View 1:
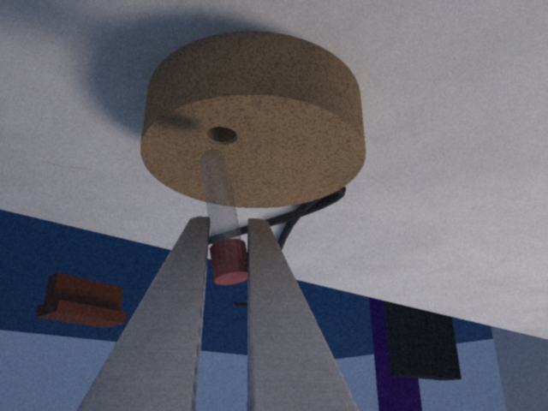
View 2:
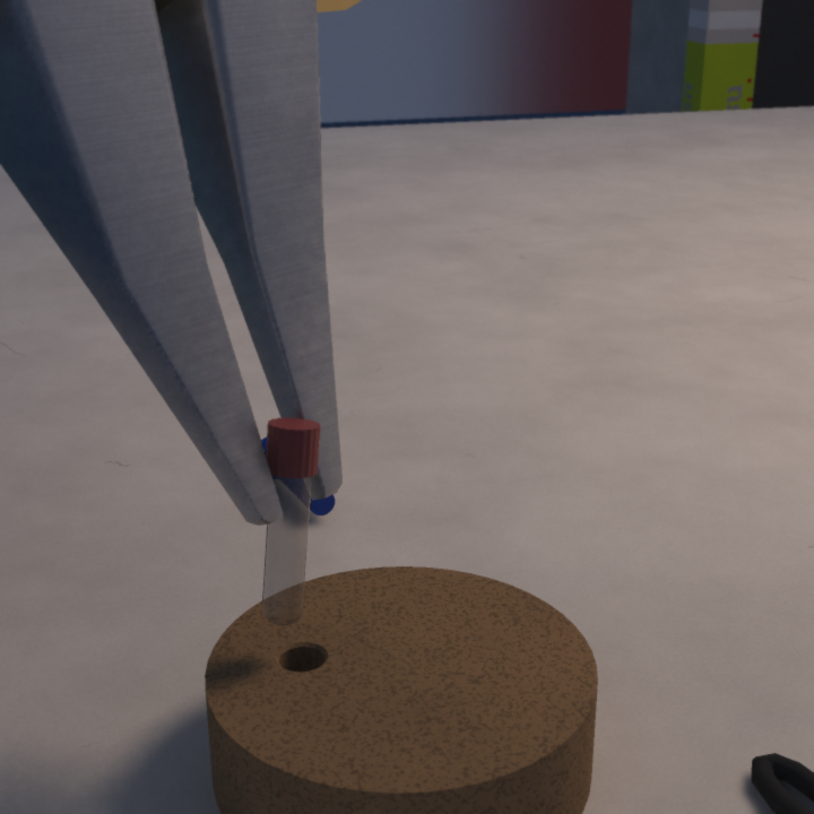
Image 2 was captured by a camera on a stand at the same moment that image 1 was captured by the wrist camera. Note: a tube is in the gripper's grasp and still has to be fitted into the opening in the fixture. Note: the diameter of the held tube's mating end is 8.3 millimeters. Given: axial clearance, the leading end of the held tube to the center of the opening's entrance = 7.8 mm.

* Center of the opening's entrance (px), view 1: [221, 136]
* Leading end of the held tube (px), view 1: [212, 151]
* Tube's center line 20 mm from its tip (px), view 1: [221, 207]
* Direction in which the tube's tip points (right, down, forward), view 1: [-0.19, -0.88, 0.43]
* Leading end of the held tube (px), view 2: [281, 623]
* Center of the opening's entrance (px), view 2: [301, 656]
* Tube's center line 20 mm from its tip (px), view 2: [287, 530]
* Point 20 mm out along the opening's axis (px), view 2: [298, 571]
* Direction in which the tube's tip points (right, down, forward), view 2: [-0.08, 0.97, 0.21]
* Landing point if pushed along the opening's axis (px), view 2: [282, 656]
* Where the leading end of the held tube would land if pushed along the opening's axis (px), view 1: [213, 130]
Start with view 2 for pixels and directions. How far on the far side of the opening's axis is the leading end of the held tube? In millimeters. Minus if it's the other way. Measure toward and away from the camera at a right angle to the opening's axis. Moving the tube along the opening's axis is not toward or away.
+1
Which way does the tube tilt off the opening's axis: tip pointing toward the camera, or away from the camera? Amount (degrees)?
9° toward
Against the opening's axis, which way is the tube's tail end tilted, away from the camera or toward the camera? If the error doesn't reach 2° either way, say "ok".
Away
